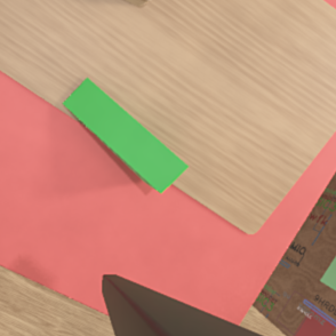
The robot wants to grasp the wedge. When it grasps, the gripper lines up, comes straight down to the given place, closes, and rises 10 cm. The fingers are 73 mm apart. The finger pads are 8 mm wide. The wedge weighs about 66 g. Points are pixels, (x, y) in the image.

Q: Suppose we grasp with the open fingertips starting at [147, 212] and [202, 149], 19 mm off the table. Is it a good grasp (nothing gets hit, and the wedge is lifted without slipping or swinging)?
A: No.
